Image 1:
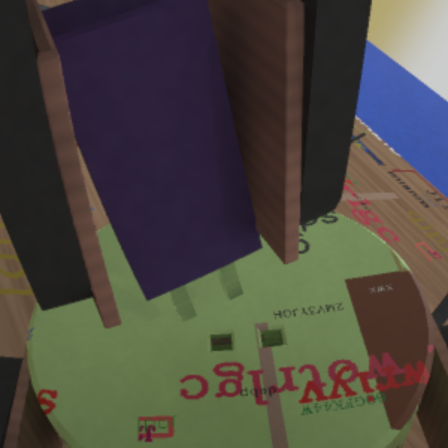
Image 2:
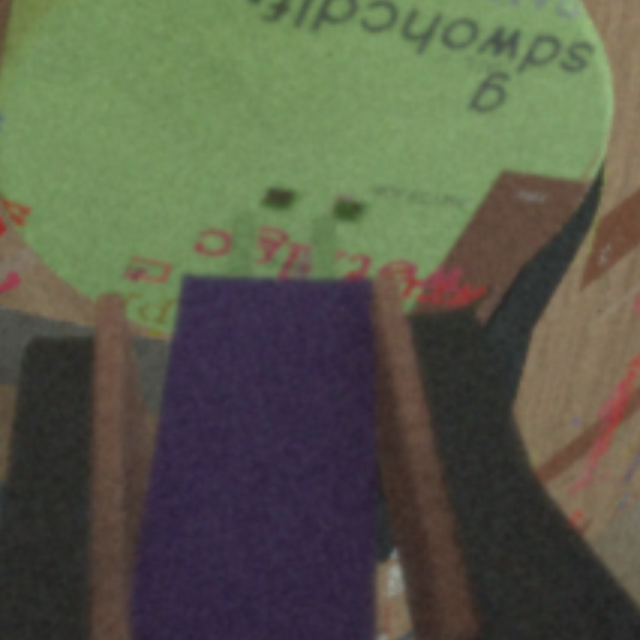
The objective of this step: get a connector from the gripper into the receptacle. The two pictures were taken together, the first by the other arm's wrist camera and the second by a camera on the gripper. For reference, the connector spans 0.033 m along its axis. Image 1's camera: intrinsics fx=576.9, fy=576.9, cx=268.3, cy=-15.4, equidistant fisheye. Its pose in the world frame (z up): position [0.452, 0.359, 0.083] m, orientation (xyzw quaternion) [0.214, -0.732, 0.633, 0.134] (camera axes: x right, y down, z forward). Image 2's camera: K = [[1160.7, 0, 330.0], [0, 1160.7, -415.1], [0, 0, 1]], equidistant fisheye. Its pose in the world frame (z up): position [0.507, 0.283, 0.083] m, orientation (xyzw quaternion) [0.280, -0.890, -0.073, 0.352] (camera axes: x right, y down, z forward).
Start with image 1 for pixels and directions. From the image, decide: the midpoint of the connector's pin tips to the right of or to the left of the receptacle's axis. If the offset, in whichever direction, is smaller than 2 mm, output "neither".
Left
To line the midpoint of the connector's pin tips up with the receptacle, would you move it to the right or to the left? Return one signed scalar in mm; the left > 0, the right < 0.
-3
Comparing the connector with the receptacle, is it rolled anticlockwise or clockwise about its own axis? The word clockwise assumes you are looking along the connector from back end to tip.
Anticlockwise
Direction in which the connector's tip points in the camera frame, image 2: [0.02, -0.25, 0.97]
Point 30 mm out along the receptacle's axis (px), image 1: [232, 84]
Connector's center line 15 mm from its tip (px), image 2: [272, 404]
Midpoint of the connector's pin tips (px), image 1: [210, 303]
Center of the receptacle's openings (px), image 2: [314, 208]
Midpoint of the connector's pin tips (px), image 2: [286, 222]
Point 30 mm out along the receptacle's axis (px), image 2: [379, 592]
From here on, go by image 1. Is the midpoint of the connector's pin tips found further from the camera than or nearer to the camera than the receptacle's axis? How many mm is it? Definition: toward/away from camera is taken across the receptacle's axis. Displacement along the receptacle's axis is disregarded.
2 mm further
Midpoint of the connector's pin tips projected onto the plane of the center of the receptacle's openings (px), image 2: [280, 181]
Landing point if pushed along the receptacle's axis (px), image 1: [213, 325]
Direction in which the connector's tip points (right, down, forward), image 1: [0.15, 0.92, 0.37]
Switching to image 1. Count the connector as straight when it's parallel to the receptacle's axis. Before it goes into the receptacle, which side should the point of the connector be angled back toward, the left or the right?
It should be angled back toward the left.
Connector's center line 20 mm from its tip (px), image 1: [156, 148]
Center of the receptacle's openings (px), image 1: [246, 338]
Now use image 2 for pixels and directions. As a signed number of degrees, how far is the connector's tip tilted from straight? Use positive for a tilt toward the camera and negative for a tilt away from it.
-2°
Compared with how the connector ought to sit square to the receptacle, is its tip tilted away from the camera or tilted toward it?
Away from the camera
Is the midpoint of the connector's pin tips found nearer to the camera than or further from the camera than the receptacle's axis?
Nearer
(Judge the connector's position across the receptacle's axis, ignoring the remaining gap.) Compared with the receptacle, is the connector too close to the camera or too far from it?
Too close
